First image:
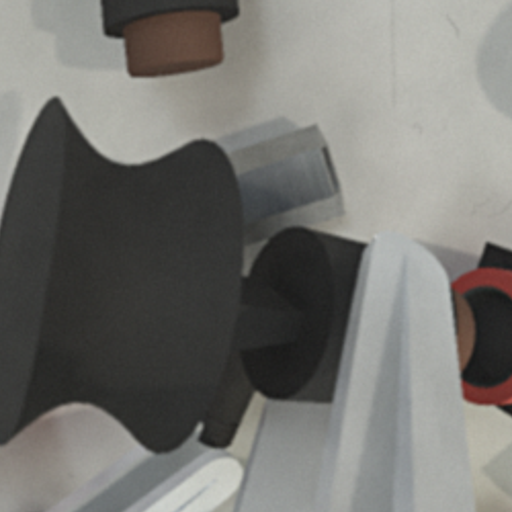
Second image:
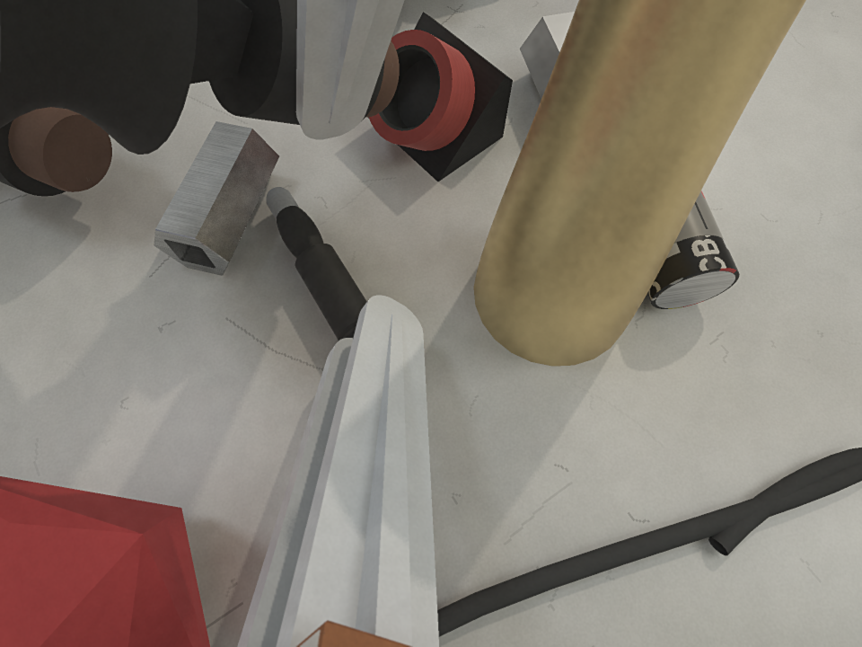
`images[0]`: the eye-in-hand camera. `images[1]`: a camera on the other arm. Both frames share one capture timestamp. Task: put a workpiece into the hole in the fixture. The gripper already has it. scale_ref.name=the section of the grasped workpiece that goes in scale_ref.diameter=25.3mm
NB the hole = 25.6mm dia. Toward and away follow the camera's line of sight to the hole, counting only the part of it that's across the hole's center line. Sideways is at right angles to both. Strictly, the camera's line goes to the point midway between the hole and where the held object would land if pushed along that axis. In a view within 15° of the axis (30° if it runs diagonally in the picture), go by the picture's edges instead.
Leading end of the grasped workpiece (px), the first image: (437, 336)
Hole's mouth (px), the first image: (483, 336)
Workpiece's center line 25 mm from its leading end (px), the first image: (358, 324)
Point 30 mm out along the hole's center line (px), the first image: (406, 336)
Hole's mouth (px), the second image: (406, 88)
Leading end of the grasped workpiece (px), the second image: (371, 74)
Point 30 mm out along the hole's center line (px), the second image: (347, 65)
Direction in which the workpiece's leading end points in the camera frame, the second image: [0.63, -0.18, 0.76]
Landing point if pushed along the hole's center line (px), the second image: (406, 88)
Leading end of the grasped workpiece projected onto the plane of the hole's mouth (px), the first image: (483, 336)
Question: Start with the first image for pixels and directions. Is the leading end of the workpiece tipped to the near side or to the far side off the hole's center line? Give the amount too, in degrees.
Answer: Near side, 4 deg
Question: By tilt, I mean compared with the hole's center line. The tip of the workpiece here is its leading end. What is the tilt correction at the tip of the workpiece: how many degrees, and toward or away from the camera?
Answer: 4° away from the camera
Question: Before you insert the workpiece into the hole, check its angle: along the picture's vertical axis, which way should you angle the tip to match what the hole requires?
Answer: Up
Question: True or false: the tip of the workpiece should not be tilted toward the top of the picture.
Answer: False
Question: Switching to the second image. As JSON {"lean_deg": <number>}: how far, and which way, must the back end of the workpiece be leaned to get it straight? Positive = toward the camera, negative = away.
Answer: {"lean_deg": 5}
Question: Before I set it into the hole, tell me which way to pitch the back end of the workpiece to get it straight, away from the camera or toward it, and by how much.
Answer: Toward the camera by 5°
